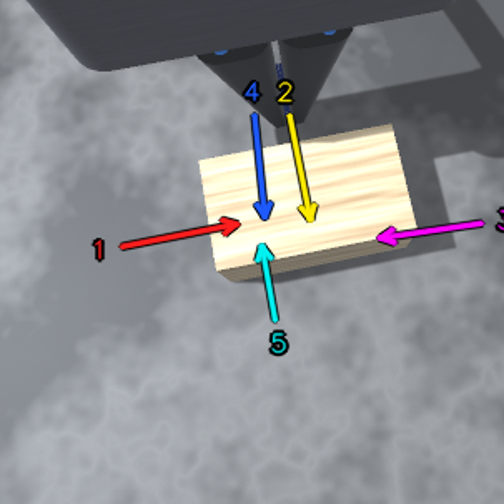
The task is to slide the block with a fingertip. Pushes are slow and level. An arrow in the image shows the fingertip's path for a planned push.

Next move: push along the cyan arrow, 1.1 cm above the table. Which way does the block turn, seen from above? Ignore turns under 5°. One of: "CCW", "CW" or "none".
CW
